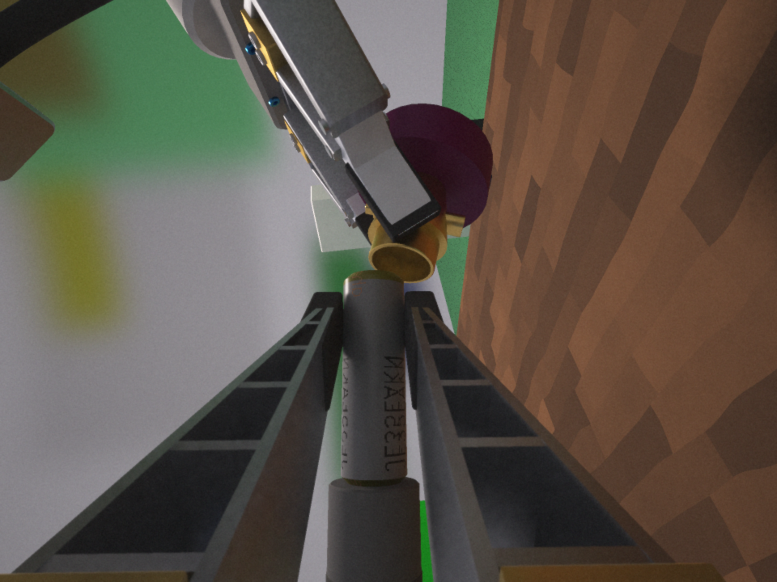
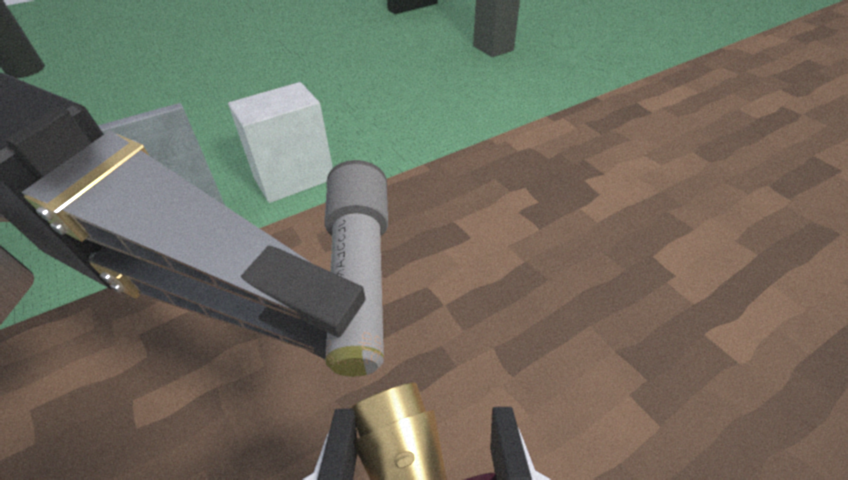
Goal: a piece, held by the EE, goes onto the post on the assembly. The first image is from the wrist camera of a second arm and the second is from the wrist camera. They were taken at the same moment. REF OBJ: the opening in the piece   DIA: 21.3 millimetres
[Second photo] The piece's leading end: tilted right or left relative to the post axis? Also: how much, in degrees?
left, 17 degrees

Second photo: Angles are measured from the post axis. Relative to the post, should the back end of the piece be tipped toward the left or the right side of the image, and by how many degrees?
Toward the left side, 17 degrees

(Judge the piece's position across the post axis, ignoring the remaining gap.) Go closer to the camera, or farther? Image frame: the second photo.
Closer.

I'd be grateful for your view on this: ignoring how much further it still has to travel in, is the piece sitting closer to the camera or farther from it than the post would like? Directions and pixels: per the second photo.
farther

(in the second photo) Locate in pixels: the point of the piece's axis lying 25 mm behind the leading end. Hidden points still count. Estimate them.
(408, 470)

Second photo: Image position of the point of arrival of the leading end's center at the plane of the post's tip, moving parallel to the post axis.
(383, 376)

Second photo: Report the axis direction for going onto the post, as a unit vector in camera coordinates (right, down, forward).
[-0.08, -0.79, 0.61]

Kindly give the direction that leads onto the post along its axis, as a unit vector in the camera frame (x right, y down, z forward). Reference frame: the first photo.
[0.01, 0.97, -0.24]

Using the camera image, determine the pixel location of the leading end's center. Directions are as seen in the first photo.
(401, 264)

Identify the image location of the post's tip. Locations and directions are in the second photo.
(354, 367)

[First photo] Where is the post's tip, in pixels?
(373, 276)

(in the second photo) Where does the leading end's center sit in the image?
(384, 395)

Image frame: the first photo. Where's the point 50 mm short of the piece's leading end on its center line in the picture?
(426, 165)

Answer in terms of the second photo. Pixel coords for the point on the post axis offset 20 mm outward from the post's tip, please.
(354, 428)

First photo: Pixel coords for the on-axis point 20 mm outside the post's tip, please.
(373, 220)

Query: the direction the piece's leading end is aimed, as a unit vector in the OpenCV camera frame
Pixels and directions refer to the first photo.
[-0.22, 0.84, -0.49]

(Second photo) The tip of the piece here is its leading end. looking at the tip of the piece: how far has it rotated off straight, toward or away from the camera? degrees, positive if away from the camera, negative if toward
-13°

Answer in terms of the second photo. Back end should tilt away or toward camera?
toward

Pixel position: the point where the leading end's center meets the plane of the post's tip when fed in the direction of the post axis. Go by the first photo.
(401, 283)

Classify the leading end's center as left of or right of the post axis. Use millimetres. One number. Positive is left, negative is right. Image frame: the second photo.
-9.9

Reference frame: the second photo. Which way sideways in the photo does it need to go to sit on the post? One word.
left

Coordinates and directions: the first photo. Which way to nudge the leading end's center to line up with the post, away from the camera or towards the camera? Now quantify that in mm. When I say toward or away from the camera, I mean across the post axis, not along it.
towards, 9.2 mm
